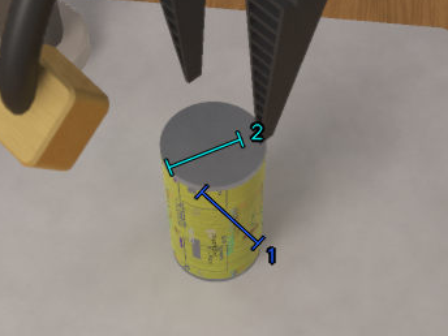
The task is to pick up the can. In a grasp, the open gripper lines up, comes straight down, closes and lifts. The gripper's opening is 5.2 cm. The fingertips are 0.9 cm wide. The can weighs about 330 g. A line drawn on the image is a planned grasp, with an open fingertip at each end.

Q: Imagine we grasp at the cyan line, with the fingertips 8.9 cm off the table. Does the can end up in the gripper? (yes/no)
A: no
